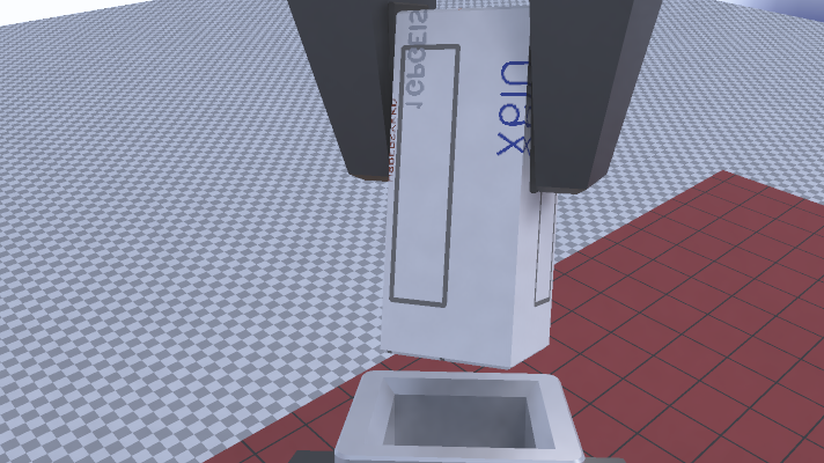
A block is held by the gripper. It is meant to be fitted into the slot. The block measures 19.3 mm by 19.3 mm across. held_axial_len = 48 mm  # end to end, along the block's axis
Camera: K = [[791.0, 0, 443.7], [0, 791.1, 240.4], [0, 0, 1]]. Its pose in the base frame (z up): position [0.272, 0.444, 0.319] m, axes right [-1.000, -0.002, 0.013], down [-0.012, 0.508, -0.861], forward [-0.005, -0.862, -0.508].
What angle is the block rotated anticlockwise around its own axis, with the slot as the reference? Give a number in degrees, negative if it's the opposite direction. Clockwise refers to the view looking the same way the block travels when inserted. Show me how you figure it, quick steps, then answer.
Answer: Across its leading end, its midline runs from (412, 342) to (527, 358)
Matched to the slot, that would run from (406, 346) to (530, 353)
So it's rolled about 21° clockwise
So: -21
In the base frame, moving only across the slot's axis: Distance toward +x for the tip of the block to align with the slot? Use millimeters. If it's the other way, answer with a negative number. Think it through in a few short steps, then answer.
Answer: Move to the right ≈ -1.0 mm, along [-1.00, 0.03, 0.01]
Move away from the viewer ≈ -5.9 mm, along [-0.03, -0.94, -0.34]
x: -1.0 × -1.0 + -5.9 × -0.03 = 1.2 mm
So: 1.2
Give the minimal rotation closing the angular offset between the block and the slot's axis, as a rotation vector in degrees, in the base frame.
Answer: [-7, 2, 1]
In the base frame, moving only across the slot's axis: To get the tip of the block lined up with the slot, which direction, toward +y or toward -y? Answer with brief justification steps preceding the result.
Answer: Move to the right ≈ -1.0 mm, along [-1.00, 0.03, 0.01]
Move away from the viewer ≈ -5.9 mm, along [-0.03, -0.94, -0.34]
y: -1.0 × 0.03 + -5.9 × -0.94 = 5.5 mm
So: +y
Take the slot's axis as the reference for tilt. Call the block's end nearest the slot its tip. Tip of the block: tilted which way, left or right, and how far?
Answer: 2° to the left
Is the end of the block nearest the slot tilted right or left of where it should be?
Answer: left
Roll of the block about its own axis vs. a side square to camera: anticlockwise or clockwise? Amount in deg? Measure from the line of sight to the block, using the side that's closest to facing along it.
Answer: 20° clockwise
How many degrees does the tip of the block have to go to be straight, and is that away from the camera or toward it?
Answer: 7°, away from the camera
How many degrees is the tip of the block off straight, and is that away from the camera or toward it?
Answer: 7°, toward the camera
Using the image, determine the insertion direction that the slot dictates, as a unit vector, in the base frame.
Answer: [0.00, 0.34, -0.94]
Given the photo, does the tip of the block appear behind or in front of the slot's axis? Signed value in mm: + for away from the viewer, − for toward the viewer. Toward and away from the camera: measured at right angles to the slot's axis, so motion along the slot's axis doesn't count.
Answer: 5.9
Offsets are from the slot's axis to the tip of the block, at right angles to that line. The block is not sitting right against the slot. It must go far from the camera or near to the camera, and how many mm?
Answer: Near to the camera, by 5.9 mm.
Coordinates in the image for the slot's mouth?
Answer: (460, 409)
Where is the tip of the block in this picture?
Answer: (468, 350)
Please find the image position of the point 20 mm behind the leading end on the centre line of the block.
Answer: (475, 214)
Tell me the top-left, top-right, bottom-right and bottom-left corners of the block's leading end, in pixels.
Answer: (384, 352), (435, 334), (544, 347), (507, 369)
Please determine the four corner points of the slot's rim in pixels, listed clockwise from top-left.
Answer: (394, 382), (526, 385), (538, 442), (380, 438)
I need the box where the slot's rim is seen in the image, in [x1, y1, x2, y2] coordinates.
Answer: [380, 382, 538, 442]
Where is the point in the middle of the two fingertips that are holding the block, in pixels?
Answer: (476, 181)
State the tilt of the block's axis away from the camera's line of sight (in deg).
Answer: 79
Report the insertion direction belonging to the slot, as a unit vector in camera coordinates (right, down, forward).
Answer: [-0.01, 0.98, 0.18]
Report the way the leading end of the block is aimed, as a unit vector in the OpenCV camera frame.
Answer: [-0.05, 1.00, 0.06]
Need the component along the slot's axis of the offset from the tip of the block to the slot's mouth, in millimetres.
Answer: 6.9
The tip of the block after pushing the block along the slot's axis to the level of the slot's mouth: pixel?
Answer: (467, 394)
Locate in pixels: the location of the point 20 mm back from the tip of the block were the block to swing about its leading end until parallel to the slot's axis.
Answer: (470, 216)
